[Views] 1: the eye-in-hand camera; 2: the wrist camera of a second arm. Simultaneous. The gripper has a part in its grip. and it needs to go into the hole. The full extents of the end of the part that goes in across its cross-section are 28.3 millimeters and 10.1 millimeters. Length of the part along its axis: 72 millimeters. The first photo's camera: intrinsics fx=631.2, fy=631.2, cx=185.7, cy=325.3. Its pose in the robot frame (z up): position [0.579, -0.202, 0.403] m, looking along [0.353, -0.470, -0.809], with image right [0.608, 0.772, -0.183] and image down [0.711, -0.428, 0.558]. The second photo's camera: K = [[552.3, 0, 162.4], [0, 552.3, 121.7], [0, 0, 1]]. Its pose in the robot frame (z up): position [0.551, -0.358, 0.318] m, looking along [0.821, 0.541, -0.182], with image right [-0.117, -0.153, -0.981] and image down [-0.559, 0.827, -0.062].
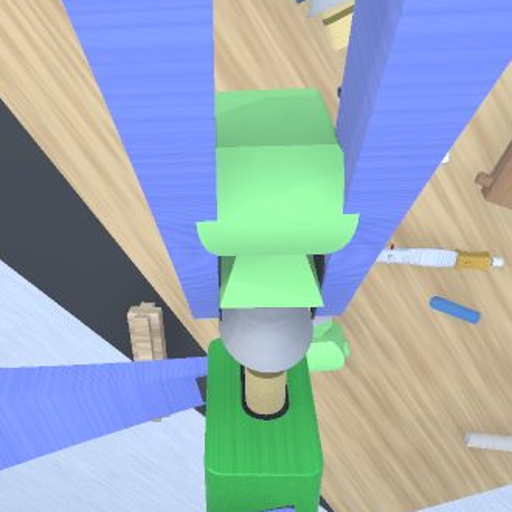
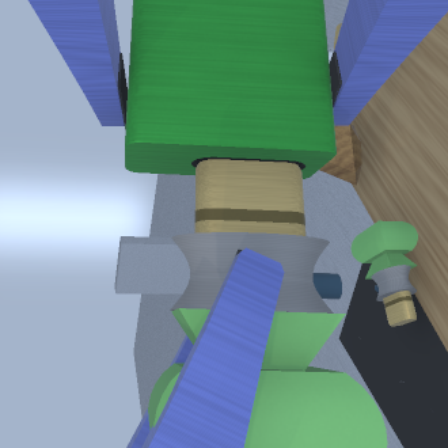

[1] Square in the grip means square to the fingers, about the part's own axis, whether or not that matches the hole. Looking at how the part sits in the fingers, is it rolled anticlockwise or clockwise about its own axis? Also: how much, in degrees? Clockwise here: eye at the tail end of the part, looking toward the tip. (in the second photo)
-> clockwise, 1 deg
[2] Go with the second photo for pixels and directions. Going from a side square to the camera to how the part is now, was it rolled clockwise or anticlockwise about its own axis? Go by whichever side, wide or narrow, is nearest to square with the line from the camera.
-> clockwise
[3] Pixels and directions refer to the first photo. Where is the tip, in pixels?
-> (263, 379)
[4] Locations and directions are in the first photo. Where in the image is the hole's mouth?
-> (263, 380)
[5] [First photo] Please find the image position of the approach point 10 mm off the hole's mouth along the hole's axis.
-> (264, 351)
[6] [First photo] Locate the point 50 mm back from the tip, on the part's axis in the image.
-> (268, 211)
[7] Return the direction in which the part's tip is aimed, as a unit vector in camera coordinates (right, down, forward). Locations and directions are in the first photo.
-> [0.05, 0.81, 0.59]
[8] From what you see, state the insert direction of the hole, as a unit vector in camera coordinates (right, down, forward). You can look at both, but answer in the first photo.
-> [0.05, 0.81, 0.59]
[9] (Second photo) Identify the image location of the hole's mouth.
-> (248, 165)
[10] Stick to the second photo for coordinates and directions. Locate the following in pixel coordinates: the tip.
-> (248, 166)
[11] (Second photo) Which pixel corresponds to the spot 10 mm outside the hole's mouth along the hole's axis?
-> (249, 202)
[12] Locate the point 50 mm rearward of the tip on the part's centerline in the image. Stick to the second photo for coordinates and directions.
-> (253, 371)
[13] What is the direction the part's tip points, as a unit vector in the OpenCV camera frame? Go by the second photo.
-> [0.03, -0.93, 0.36]
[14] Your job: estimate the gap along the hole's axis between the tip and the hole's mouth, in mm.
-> 0.2 mm
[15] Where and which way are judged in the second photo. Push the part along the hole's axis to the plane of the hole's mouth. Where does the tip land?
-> (248, 165)
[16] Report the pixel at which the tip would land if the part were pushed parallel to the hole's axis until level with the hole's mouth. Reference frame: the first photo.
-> (263, 380)
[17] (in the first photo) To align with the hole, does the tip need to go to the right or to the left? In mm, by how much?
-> 0.0 mm
